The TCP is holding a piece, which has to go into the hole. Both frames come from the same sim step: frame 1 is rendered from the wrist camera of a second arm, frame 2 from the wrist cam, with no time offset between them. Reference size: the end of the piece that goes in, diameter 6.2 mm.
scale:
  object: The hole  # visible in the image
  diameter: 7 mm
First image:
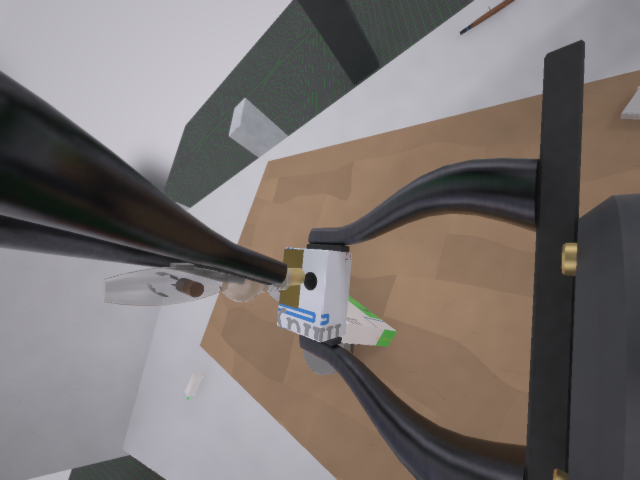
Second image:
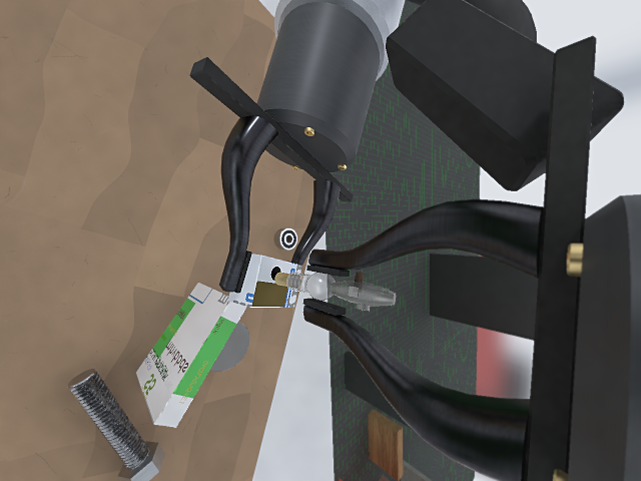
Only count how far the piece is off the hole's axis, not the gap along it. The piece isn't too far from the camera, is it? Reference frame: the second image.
No, it isn't.

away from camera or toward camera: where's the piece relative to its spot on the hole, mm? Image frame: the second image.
toward camera, 1.6 mm

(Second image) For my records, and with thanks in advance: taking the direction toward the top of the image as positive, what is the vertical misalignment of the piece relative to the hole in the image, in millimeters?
-2.1 mm

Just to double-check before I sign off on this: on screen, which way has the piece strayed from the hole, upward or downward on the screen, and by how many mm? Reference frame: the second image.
Downward, 2.1 mm

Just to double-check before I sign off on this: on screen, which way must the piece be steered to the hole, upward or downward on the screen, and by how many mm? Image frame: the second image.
Upward, 2.1 mm

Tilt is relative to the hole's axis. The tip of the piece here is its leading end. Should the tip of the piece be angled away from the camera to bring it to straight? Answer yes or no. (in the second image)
yes

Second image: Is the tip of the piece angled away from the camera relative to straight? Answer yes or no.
no
